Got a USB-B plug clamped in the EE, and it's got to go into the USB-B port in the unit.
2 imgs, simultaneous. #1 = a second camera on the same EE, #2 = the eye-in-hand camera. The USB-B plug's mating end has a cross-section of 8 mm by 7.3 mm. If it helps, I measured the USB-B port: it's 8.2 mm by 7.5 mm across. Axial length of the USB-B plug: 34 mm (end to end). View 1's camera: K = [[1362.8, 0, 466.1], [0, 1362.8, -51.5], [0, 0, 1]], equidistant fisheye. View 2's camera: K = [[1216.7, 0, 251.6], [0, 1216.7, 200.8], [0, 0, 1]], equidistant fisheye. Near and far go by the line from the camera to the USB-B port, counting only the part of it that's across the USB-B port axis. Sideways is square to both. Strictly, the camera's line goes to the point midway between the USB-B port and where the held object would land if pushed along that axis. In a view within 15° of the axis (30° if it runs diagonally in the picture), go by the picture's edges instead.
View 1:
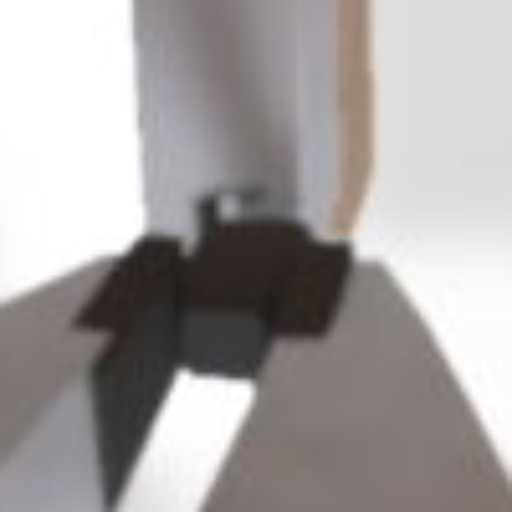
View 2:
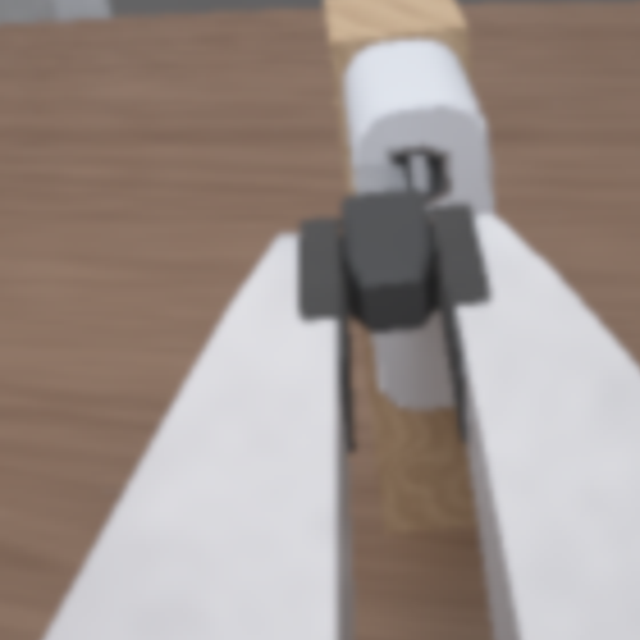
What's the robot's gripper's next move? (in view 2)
Shift the USB-B plug 6.1 mm right. Then guide it straight in.
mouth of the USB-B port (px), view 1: (227, 223)
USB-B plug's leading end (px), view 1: (275, 228)
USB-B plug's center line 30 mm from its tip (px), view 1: (231, 330)
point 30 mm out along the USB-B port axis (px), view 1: (166, 331)
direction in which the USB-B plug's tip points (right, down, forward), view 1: [0.01, -0.14, 0.99]
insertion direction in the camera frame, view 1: [0.04, -0.17, 0.98]
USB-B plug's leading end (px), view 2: (381, 186)
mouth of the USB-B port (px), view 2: (420, 176)
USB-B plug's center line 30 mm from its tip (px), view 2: (392, 290)
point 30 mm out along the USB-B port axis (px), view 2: (444, 270)
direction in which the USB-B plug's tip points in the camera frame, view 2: [0.04, -0.46, 0.89]
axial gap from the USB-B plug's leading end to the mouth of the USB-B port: 1.5 mm
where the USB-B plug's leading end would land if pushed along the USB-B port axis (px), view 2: (380, 182)
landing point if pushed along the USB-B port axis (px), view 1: (277, 223)
